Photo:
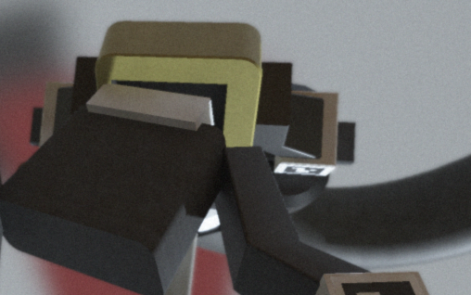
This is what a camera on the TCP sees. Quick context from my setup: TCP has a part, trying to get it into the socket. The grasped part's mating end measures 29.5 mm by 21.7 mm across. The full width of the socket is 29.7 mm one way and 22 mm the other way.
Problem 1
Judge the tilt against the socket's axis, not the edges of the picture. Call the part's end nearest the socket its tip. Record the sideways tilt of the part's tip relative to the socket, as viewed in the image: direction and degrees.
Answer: Right, 21°
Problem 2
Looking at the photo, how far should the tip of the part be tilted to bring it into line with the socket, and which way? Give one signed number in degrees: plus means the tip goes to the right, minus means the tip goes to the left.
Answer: -21°
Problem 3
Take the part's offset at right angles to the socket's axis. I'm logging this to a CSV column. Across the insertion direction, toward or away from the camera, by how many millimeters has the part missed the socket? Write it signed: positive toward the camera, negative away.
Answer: 4
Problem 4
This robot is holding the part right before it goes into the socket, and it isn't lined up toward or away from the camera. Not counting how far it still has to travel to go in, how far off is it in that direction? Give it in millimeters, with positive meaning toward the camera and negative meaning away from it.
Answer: +4 mm
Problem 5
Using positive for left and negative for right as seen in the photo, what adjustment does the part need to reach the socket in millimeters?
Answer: -1 mm
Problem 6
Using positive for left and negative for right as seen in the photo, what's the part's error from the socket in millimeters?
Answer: +1 mm
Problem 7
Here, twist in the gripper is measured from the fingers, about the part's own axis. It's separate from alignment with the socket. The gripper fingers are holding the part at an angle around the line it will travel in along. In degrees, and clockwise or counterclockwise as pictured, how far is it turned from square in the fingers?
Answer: 14 degrees, counterclockwise
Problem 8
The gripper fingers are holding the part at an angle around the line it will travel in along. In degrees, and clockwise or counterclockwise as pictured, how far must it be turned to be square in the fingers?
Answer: 14 degrees, clockwise
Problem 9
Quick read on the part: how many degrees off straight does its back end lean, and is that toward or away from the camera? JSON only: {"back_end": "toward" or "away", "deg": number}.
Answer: {"back_end": "away", "deg": 4}
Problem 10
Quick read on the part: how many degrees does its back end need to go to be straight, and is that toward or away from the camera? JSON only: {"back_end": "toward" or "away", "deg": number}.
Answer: {"back_end": "toward", "deg": 4}
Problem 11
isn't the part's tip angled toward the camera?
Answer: yes
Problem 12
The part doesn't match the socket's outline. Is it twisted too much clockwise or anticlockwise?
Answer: anticlockwise
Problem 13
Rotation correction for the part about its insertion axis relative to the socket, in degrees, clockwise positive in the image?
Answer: +9
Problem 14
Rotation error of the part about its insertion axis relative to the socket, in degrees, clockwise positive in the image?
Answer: -9
